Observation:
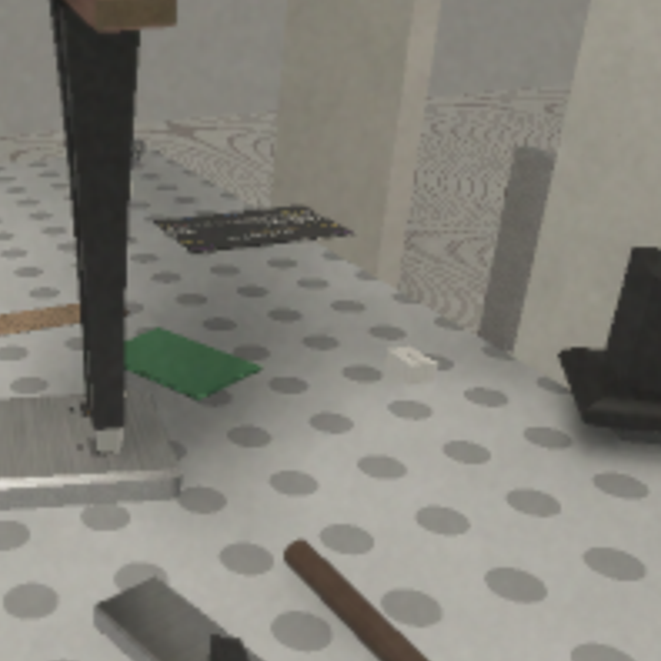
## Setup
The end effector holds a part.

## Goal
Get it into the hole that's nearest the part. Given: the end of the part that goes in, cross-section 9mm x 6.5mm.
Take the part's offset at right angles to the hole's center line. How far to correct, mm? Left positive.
2.6 mm
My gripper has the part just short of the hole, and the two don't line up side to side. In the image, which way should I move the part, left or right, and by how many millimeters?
Left, 2.6 mm
